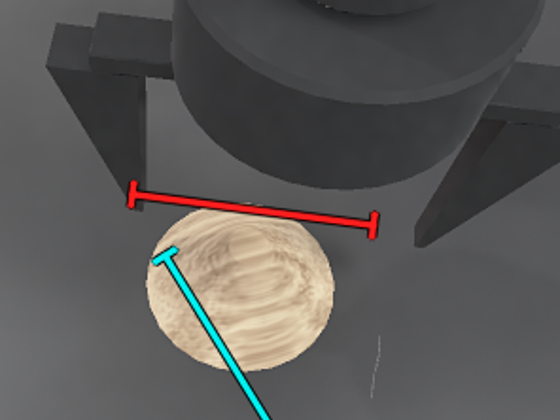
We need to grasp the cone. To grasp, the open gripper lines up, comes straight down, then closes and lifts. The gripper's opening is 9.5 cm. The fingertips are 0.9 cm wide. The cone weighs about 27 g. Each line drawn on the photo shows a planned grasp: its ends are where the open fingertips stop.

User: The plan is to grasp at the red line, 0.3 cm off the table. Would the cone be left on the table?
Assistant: Yes.
